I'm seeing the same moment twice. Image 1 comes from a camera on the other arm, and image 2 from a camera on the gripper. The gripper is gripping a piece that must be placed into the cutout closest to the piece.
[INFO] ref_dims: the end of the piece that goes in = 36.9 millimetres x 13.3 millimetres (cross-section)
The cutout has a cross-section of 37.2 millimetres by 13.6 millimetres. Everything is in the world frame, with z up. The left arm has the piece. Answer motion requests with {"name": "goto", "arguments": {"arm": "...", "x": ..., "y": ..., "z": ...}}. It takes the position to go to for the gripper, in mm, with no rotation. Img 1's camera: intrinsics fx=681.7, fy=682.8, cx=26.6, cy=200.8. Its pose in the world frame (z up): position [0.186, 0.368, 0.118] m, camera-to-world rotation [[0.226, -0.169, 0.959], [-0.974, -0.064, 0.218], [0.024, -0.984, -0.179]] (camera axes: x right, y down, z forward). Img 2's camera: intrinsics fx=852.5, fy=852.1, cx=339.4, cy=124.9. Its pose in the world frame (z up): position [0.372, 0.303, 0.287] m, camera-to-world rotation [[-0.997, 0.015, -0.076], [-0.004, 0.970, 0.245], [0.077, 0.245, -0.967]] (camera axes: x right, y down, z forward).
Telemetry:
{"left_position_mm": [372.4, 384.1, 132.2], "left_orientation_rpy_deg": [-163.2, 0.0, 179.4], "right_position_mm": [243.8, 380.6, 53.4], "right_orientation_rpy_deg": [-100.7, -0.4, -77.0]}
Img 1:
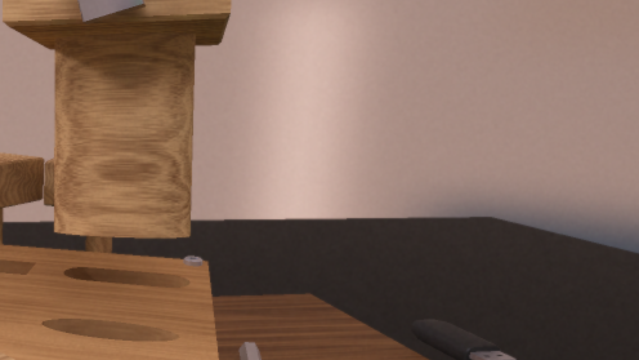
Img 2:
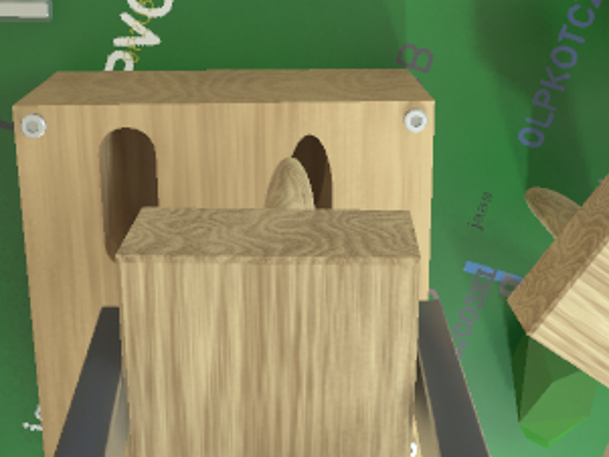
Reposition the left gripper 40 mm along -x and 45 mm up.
{"name": "goto", "arguments": {"arm": "left", "x": 332.4, "y": 384.1, "z": 177.2}}
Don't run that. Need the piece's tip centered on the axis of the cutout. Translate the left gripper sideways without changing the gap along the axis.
{"name": "goto", "arguments": {"arm": "left", "x": 366.0, "y": 385.3, "z": 132.2}}
